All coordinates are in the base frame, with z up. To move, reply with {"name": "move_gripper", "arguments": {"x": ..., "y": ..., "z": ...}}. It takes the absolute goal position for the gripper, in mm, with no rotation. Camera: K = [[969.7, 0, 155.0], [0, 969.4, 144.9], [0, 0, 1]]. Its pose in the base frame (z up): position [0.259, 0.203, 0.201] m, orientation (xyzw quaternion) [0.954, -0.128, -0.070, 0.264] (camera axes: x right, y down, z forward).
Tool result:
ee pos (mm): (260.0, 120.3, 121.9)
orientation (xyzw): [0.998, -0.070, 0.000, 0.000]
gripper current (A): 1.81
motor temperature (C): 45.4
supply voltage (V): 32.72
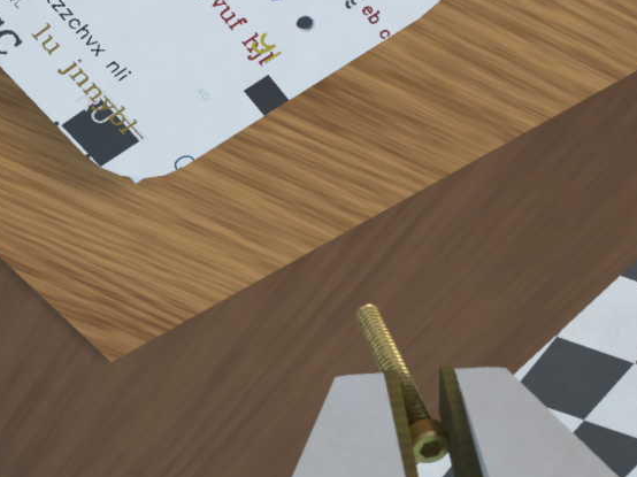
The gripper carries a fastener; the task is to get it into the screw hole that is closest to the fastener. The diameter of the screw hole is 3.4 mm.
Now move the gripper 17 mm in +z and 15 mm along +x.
{"name": "move_gripper", "arguments": {"x": 275.0, "y": 120.3, "z": 138.9}}

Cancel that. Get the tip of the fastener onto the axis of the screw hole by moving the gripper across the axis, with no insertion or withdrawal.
{"name": "move_gripper", "arguments": {"x": 258.0, "y": 122.0, "z": 121.9}}
